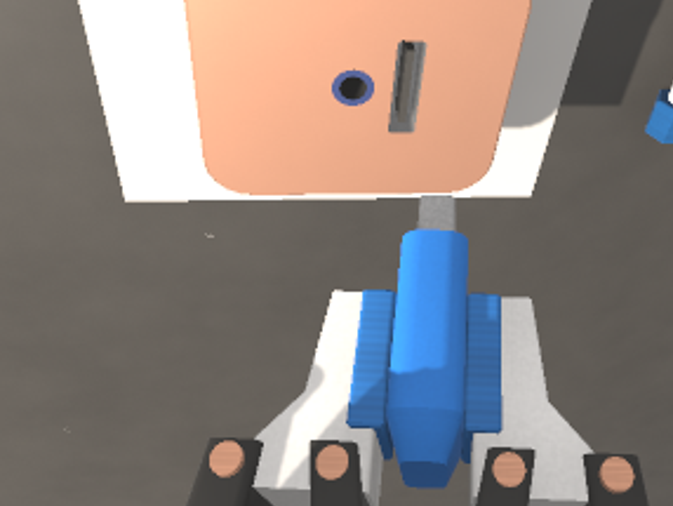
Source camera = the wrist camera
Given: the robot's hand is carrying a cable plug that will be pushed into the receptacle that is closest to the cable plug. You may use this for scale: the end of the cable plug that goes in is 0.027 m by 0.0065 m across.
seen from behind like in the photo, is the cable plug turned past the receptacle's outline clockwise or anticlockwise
anticlockwise

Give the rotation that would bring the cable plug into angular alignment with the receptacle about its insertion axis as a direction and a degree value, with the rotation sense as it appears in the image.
clockwise 9 deg

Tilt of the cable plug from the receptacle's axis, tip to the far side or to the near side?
near side

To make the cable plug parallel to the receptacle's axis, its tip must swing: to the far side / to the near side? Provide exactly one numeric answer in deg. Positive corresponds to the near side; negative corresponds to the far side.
-10

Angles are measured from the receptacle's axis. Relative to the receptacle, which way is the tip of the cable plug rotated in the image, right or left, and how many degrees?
Right, 14 degrees

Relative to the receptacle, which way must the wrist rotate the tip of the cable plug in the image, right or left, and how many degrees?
Left, 14 degrees
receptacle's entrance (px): (406, 89)
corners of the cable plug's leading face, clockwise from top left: (420, 193), (455, 195), (454, 266), (424, 265)
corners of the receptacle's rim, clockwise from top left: (398, 40), (427, 41), (414, 133), (387, 133)
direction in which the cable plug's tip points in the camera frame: [0.04, -0.81, 0.59]
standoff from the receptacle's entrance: 47.2 mm
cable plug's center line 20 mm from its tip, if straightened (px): (456, 313)
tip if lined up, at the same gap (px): (437, 224)
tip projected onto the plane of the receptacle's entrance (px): (407, 98)
